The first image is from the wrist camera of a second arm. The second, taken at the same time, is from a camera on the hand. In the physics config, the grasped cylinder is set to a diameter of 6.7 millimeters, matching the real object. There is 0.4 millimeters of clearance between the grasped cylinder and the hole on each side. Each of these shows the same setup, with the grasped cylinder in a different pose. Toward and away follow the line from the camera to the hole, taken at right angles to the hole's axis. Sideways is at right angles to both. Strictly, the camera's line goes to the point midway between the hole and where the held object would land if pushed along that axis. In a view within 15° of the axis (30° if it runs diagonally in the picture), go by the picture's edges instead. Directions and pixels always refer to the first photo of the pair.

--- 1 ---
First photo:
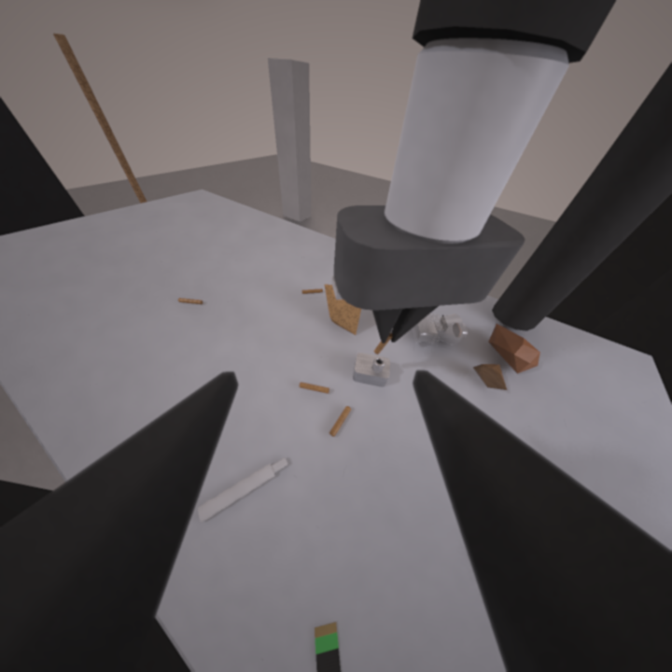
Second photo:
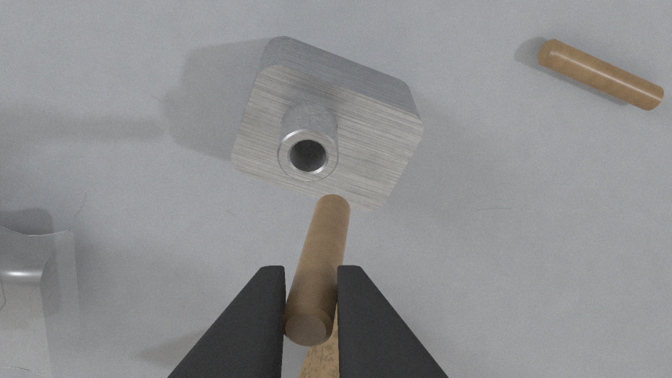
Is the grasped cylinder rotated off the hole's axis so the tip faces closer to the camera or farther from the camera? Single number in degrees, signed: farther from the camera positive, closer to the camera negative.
5
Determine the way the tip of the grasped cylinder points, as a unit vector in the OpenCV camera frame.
[-0.22, 0.54, 0.81]
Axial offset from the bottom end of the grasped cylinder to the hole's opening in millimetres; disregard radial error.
12.5 mm

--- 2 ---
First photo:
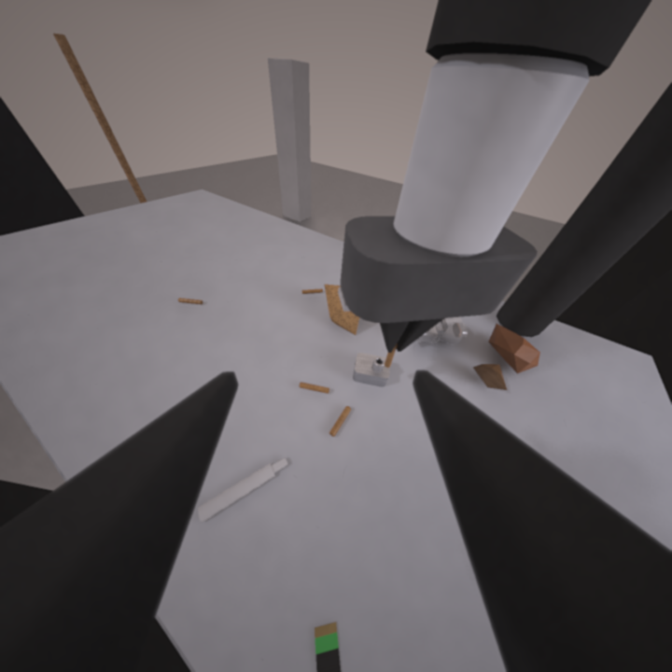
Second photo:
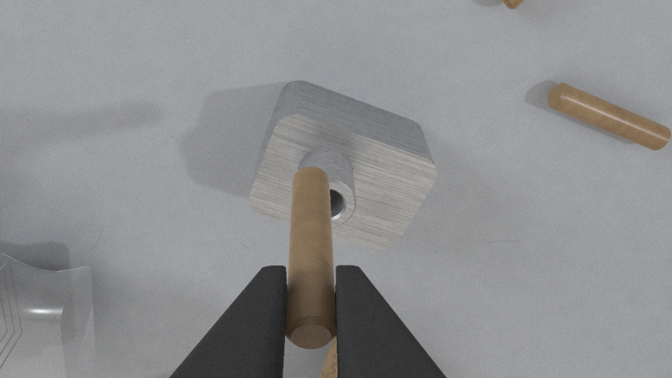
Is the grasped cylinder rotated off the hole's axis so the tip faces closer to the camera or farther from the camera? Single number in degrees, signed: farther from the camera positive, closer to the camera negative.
-2
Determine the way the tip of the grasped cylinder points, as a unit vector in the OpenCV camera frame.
[-0.05, 0.71, 0.70]
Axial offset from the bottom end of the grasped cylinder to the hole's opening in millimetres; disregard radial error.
8.0 mm
